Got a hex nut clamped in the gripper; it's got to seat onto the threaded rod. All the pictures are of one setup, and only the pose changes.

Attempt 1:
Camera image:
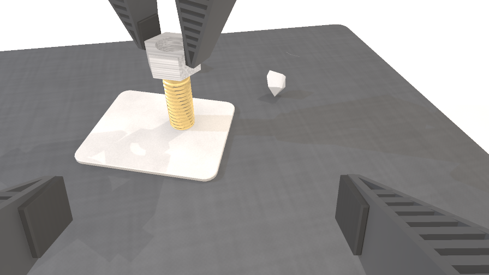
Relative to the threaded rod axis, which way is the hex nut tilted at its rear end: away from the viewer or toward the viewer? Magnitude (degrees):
0°
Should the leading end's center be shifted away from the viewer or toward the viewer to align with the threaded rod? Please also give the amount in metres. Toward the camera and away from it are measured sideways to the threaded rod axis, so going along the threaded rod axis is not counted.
0.0000 m
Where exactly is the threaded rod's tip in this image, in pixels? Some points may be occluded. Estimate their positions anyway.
x=176, y=76
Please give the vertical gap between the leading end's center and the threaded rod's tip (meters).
0.0076

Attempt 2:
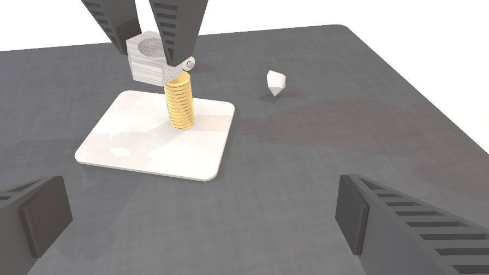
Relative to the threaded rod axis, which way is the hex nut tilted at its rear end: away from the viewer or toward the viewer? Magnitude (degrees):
10° toward
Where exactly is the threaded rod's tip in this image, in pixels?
x=176, y=76
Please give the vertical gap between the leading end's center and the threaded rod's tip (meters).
0.0076

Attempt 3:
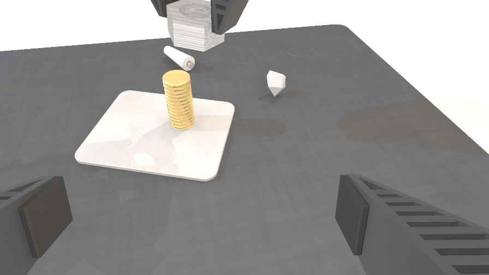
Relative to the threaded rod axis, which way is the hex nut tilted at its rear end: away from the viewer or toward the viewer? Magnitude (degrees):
4° toward
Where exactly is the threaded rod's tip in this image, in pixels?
x=176, y=76
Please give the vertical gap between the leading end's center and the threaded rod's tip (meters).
0.0292

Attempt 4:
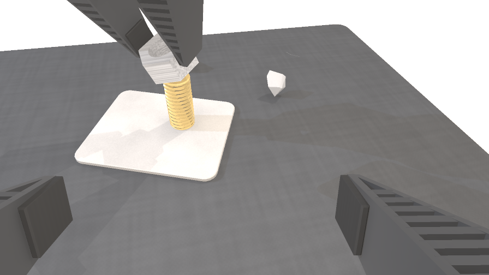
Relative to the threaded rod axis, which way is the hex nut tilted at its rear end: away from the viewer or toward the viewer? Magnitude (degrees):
5° toward
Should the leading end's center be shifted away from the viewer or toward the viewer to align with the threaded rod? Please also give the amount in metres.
0.0000 m
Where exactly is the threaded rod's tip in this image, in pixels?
x=176, y=76
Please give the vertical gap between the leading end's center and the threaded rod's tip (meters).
0.0084

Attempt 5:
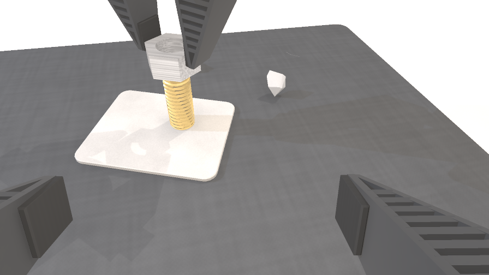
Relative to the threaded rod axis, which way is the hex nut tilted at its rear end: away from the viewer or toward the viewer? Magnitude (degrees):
0°
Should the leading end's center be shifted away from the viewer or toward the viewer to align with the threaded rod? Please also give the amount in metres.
0.0000 m
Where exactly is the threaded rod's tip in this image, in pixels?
x=176, y=76
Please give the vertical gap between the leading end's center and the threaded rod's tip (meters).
0.0070

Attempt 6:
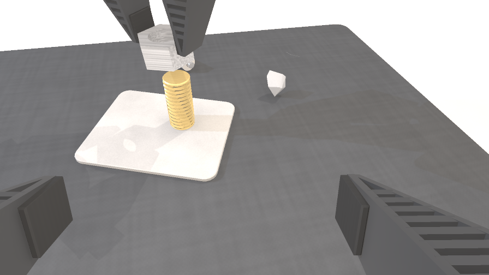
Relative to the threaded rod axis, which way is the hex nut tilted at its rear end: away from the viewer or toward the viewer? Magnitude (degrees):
1° away
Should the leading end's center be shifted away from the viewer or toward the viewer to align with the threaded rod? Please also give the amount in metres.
0.0062 m toward
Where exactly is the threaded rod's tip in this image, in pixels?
x=176, y=76
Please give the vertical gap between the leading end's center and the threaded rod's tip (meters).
0.0111

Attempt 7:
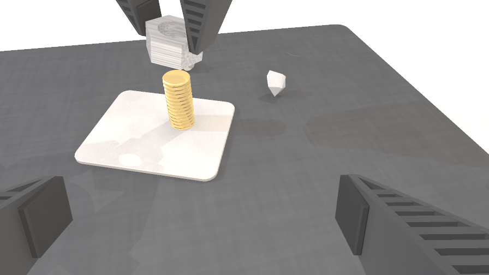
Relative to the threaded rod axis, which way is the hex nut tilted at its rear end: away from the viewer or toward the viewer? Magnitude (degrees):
4° toward
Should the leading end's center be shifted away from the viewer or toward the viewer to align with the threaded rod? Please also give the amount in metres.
0.0039 m away
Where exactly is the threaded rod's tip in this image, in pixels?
x=176, y=76
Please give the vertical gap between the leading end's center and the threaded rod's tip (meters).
0.0199

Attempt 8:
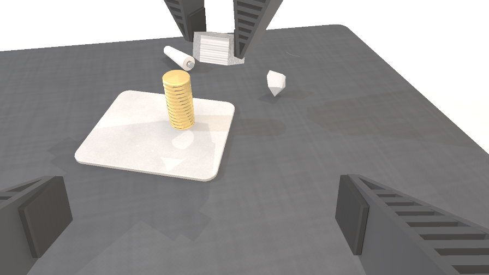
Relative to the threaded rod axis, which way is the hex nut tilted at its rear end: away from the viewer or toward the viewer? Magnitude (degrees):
20° away
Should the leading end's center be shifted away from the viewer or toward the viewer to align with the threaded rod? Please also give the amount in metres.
0.0041 m toward
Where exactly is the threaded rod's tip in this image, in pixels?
x=176, y=76
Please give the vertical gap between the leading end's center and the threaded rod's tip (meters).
0.0090
